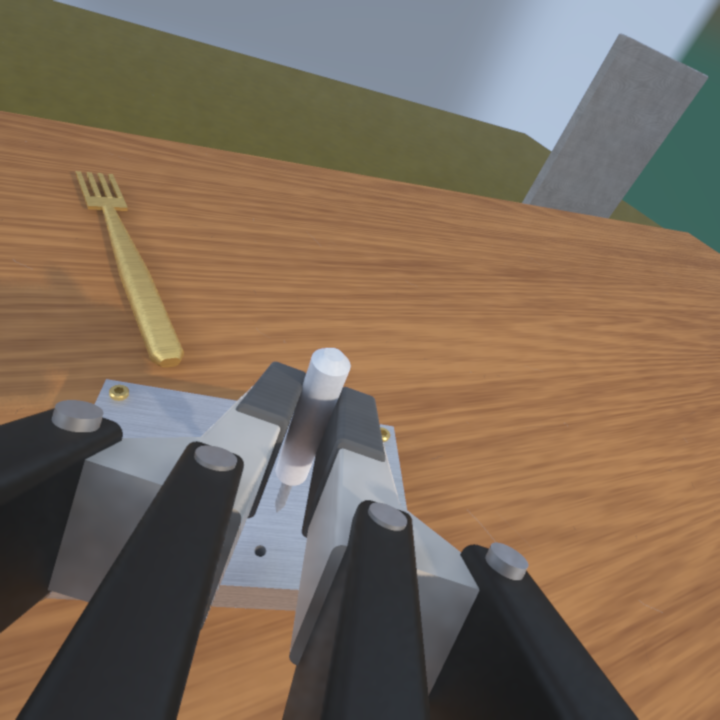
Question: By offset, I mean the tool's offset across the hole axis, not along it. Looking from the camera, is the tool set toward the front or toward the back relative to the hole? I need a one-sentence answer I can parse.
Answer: It is set toward the back.

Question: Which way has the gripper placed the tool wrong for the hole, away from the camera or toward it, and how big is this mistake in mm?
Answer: Away from the camera, 7.1 mm.
